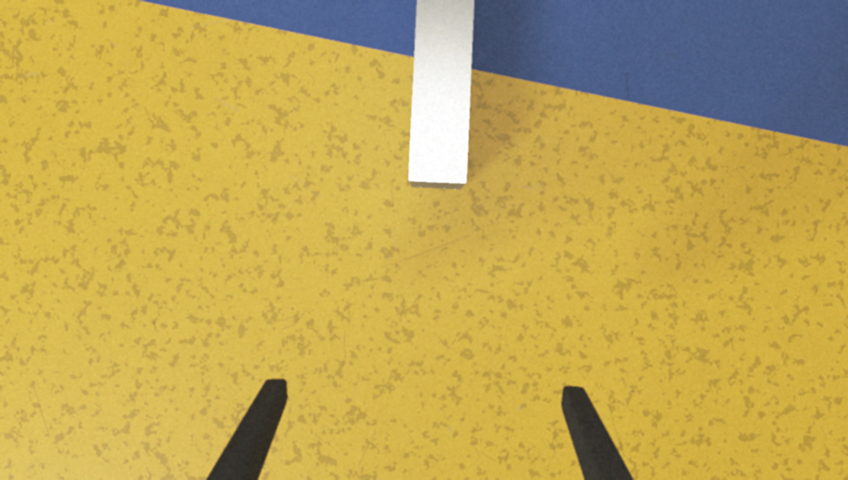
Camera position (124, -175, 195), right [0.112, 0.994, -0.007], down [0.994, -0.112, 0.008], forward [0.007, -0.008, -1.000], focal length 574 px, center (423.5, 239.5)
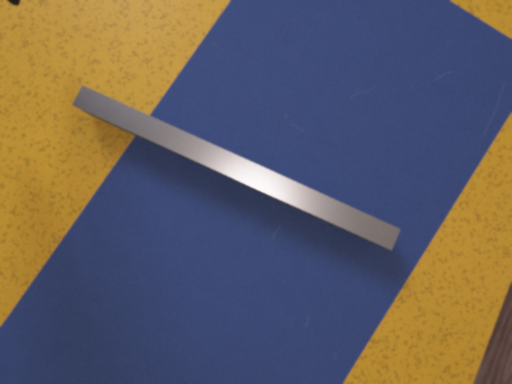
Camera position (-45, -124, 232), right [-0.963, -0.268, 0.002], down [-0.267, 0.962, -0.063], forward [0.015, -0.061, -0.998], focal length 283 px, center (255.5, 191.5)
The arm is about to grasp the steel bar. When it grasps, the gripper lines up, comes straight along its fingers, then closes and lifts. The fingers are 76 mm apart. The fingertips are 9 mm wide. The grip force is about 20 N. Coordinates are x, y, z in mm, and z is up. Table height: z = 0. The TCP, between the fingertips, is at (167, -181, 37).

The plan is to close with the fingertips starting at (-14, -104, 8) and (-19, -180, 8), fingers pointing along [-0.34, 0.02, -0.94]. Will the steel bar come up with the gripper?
Yes.
